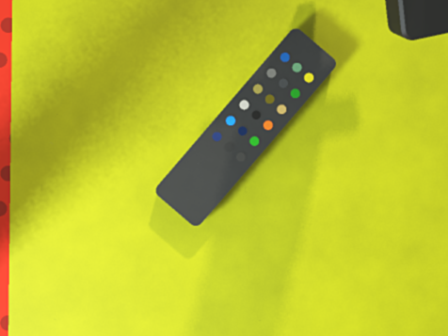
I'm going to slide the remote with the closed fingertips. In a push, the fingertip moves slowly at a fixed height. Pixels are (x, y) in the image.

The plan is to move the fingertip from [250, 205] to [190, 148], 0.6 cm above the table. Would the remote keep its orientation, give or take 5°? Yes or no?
No
